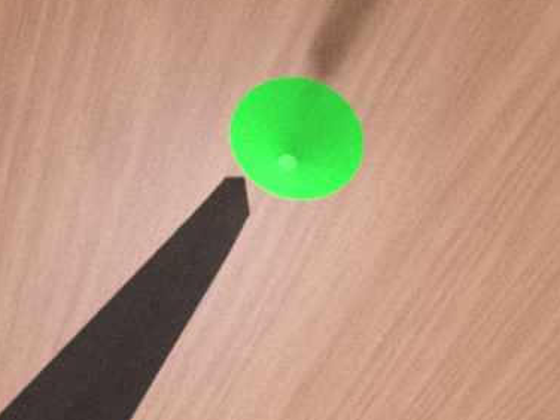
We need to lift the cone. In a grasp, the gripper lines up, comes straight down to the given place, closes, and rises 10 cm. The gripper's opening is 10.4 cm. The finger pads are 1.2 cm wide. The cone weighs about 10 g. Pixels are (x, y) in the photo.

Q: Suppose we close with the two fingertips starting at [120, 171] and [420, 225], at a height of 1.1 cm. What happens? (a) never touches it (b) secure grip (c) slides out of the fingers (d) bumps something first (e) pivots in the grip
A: a
